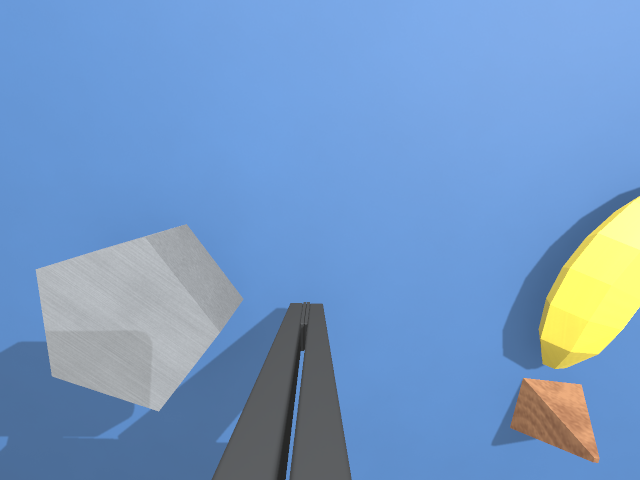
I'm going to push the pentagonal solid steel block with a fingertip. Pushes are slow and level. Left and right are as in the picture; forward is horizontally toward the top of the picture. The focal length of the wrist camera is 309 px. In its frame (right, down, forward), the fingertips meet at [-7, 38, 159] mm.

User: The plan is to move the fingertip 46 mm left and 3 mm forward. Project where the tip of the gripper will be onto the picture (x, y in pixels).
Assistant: [217, 307]

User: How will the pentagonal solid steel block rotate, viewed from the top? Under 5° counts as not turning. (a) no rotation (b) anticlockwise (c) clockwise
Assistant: a

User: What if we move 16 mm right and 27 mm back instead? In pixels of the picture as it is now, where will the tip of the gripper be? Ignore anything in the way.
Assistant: [336, 363]
